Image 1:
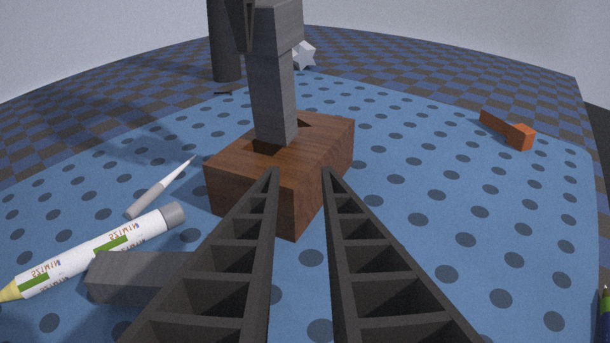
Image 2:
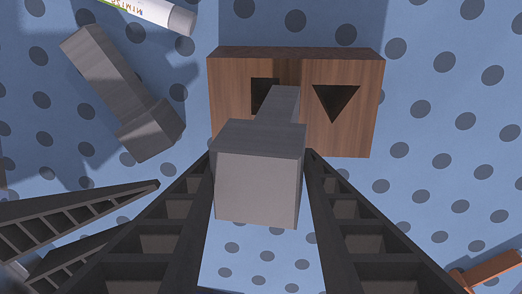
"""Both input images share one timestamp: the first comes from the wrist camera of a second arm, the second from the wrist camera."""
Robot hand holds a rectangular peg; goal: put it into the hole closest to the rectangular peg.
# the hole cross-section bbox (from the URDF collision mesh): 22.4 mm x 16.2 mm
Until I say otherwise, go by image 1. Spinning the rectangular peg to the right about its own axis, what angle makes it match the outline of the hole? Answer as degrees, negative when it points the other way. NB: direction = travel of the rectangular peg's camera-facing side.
0

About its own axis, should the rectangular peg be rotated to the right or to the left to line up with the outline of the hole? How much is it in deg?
0°
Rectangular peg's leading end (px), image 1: (277,138)
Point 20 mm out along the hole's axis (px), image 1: (260,116)
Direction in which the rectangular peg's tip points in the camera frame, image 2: [0.19, -0.46, 0.87]
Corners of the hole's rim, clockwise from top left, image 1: (240,149), (255,138), (285,144), (272,156)

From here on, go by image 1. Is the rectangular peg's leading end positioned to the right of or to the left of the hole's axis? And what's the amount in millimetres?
Right, 9.2 mm

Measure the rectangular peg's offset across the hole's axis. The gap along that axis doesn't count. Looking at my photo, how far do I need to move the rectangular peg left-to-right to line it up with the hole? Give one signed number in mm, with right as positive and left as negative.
-9.2 mm
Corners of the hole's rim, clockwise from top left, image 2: (250,77), (279,77), (278,115), (251,114)

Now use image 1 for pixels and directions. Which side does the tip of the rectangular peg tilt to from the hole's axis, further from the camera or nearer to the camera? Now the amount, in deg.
Further, 7°
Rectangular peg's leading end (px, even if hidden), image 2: (286,103)
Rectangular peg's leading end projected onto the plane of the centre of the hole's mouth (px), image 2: (286,102)
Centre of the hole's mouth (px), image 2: (265,96)

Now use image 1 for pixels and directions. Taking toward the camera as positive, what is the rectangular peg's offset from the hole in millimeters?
-8.6 mm

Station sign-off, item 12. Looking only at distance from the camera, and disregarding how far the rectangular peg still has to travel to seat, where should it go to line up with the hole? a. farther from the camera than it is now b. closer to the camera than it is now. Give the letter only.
b
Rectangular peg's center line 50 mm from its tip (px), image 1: (269,63)

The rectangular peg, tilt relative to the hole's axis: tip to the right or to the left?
Right

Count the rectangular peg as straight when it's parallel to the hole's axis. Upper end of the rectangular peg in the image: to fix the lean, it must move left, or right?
right
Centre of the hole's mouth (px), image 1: (263,146)
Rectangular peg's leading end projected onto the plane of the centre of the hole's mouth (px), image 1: (277,139)
